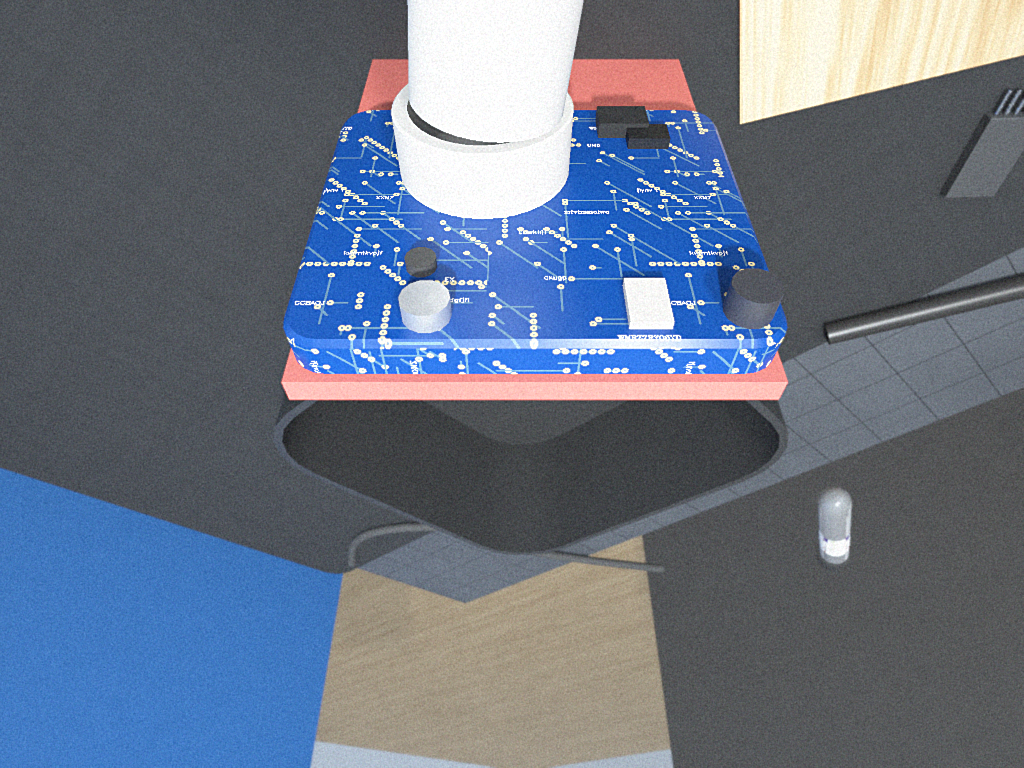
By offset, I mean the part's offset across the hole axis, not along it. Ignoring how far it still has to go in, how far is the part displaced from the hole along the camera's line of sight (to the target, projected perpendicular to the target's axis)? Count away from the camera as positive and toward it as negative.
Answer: -3.6 mm

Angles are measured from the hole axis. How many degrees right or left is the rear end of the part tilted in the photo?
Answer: 6° right.

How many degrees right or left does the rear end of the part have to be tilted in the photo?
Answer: 6° left.

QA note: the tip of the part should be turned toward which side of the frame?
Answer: Right

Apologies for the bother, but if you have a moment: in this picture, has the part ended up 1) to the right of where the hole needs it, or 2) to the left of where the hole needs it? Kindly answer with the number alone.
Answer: 1
